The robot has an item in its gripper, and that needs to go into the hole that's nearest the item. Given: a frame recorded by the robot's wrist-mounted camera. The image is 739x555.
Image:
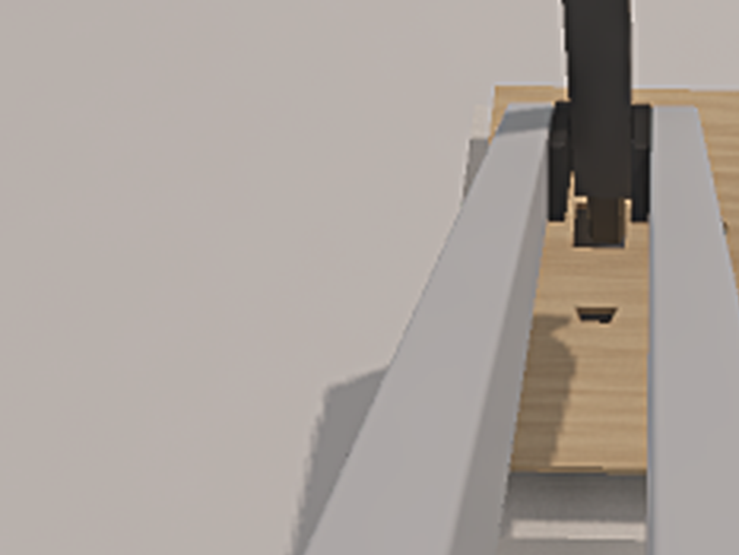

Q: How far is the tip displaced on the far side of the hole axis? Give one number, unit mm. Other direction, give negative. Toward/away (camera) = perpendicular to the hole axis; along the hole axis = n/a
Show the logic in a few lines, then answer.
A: Tip at (606, 238), hole at (595, 314)
Gap along the axis ≈ 17.7 mm
Pushed straight in, it lands at (607, 298)
Its miss has a component of 15.3 px to the far side
Scale that way ≈ 5.8 px/mm
Offset = 15.3 / 5.8 = 2.6 mm
=> 2.6
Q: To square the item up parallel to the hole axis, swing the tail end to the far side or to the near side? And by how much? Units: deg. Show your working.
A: If it were straight, the item would be seen about 32° from end-on
It's seen about 34° from end-on
Its tail end leans 34 - 32 = 2° to the far side, so its tip points to the near side
=> near side, 2 deg
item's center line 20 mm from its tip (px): (603, 155)
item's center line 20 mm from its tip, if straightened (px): (605, 159)
